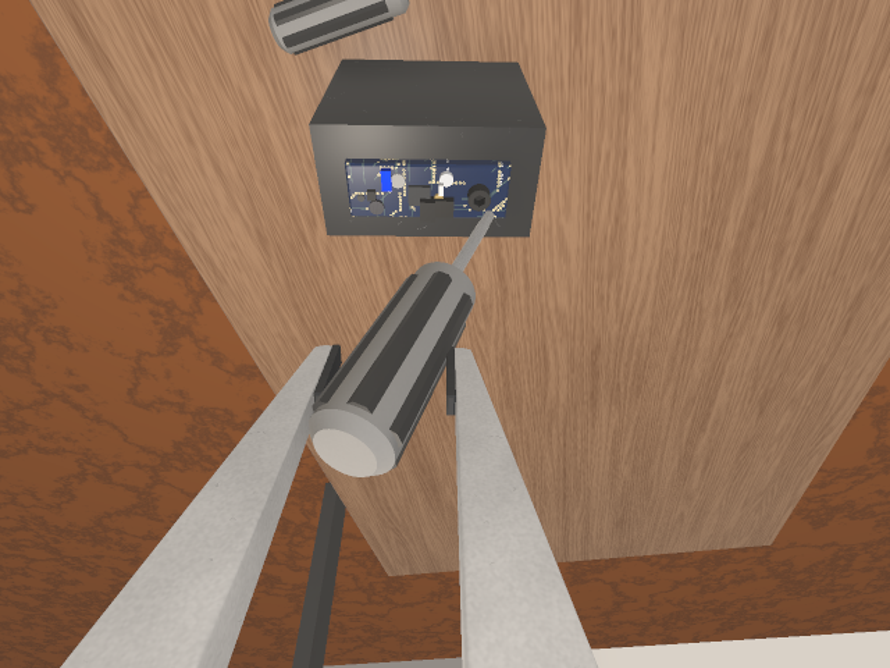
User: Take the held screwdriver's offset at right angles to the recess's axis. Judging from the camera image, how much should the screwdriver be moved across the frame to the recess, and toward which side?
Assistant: 3.4 mm toward the left

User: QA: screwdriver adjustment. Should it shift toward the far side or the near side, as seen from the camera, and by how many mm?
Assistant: Far side, 1.8 mm

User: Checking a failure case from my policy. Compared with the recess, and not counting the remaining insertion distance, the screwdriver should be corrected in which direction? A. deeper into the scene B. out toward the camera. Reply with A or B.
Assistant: A

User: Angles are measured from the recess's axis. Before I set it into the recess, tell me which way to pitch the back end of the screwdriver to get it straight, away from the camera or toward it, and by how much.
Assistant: Away from the camera by 8°

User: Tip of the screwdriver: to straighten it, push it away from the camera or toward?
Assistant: Toward

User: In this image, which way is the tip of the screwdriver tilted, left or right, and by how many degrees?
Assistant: Right, 18 degrees

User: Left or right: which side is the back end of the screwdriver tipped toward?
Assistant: Left
